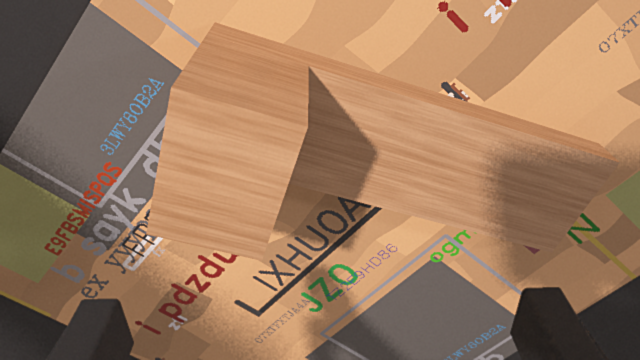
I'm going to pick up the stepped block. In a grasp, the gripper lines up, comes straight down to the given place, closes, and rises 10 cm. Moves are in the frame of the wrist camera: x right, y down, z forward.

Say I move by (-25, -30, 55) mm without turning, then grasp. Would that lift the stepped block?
Yes

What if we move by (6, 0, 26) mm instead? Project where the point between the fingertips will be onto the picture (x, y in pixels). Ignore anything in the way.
(342, 290)

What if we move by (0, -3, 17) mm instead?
(321, 286)
